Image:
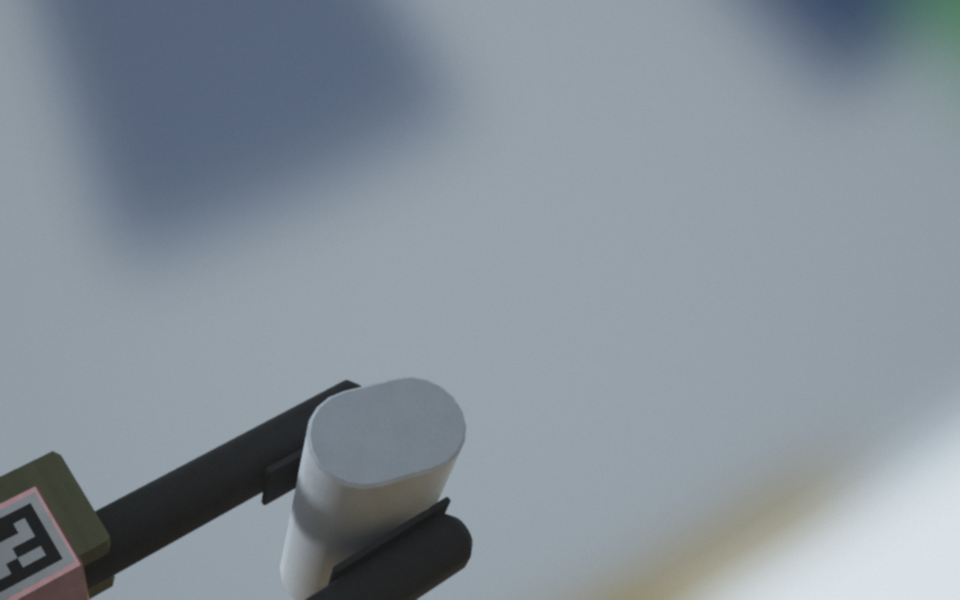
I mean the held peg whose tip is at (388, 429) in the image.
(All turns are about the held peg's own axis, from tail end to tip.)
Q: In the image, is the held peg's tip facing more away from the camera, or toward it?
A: Toward

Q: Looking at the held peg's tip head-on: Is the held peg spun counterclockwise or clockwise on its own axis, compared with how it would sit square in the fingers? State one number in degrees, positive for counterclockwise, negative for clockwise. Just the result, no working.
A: -15

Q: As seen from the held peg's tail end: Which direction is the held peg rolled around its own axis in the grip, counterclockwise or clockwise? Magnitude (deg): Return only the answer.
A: 15 degrees counterclockwise

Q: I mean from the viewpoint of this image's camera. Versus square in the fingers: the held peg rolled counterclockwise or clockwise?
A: Clockwise
